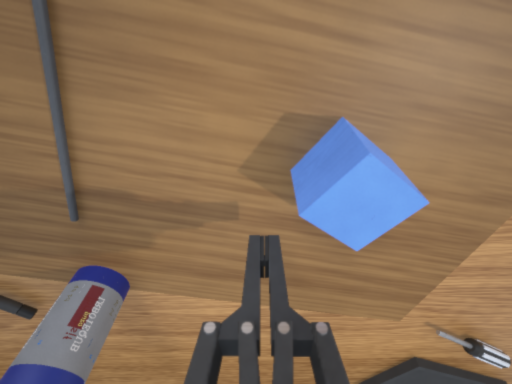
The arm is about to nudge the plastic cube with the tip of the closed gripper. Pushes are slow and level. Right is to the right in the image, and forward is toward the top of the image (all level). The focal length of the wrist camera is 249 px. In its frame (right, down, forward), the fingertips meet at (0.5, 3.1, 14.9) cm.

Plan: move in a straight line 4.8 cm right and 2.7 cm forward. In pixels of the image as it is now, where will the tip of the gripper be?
(355, 211)

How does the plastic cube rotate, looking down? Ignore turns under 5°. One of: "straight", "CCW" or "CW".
CCW
